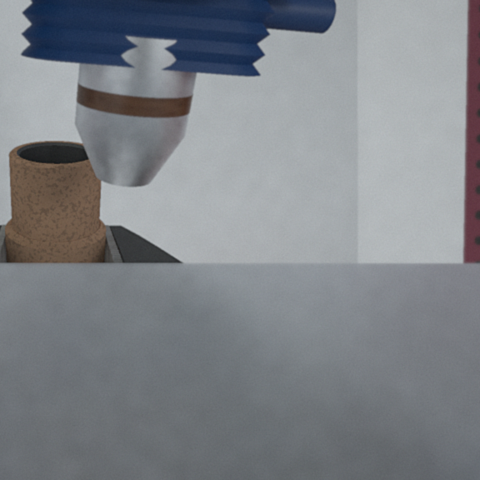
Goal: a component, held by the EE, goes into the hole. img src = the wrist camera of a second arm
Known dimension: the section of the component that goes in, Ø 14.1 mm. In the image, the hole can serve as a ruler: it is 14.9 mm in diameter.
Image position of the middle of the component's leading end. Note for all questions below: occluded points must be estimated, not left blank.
(123, 177)
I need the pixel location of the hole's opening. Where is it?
(55, 152)
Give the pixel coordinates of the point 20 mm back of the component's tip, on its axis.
(144, 12)
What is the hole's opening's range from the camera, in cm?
9.9 cm
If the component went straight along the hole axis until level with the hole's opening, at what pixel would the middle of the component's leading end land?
(120, 221)
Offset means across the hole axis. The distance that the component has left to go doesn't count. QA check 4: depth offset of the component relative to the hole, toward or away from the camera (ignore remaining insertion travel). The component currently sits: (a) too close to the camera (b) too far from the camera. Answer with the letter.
a
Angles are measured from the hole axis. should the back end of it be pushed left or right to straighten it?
left
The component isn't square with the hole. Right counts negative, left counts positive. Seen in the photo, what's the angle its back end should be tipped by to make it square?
3°
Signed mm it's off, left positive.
-11 mm
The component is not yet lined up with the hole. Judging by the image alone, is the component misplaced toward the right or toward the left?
Toward the right
